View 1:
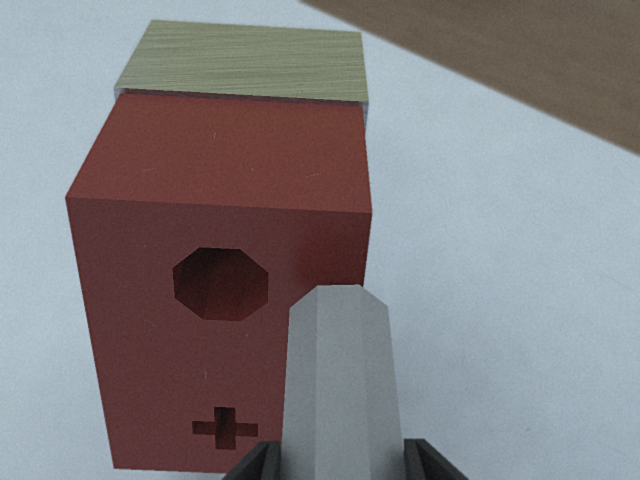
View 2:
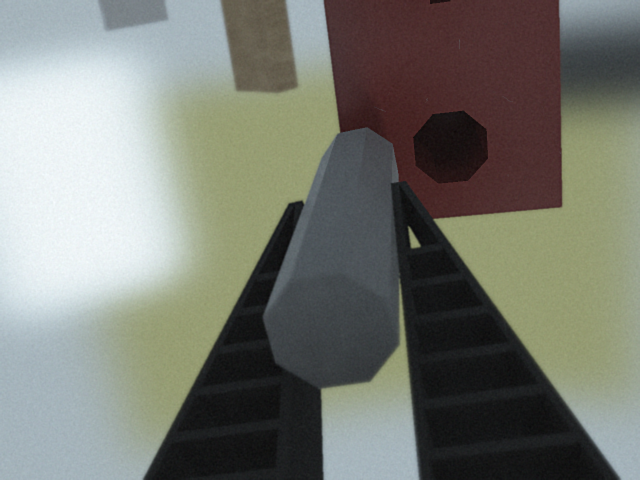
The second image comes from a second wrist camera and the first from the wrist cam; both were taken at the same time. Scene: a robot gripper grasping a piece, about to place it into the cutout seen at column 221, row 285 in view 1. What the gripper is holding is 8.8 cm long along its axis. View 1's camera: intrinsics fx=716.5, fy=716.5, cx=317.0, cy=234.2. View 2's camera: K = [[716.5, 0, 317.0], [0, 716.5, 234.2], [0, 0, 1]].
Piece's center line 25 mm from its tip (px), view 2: (354, 195)
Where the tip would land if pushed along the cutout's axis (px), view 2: (361, 156)
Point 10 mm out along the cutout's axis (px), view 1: (214, 320)
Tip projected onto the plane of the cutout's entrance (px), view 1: (338, 292)
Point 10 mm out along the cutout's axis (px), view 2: (453, 157)
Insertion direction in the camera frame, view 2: [0.10, -0.36, 0.93]
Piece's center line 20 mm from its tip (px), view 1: (340, 401)
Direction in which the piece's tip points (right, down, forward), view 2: [0.10, -0.36, 0.93]
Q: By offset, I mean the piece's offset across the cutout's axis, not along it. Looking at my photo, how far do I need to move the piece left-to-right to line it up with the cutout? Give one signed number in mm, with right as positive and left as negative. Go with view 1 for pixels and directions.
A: -23 mm
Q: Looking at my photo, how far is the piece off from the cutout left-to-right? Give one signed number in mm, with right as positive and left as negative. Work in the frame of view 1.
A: +23 mm
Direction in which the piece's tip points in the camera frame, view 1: [0.01, -0.59, 0.81]
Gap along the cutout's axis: 8 mm
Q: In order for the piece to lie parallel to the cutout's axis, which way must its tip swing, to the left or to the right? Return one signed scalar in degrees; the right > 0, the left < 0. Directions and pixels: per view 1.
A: 0.0
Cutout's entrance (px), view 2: (450, 147)
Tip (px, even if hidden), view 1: (339, 320)
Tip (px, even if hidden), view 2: (359, 164)
